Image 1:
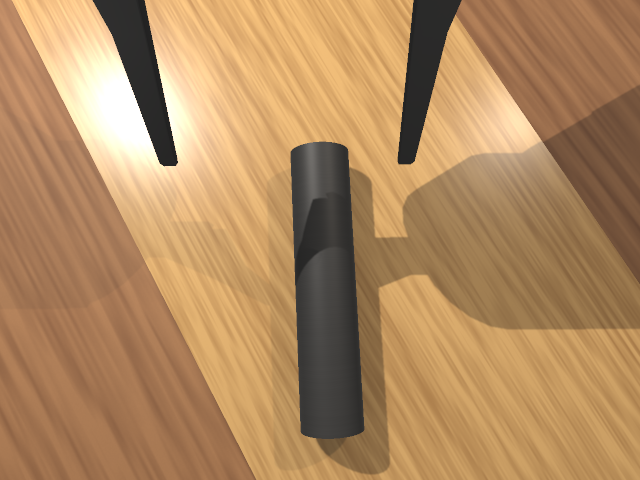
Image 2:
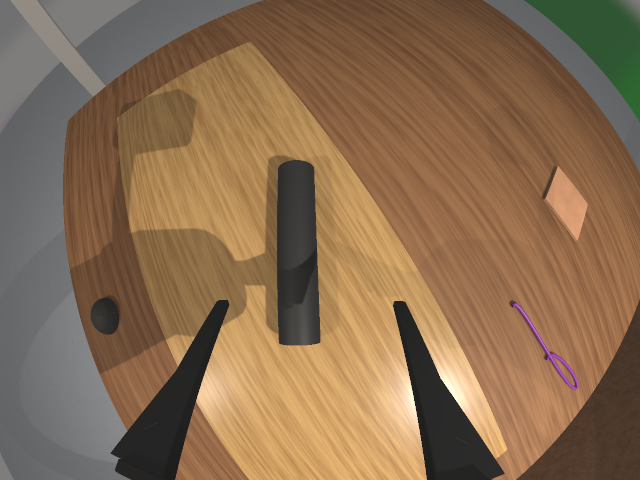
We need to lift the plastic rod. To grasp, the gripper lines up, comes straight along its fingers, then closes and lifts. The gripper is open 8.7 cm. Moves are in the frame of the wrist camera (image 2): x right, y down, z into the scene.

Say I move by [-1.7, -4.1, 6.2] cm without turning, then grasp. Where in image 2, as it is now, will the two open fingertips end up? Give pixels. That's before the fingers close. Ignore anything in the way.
[234, 230] and [349, 229]

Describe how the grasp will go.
The fingers miss it, and close on air.
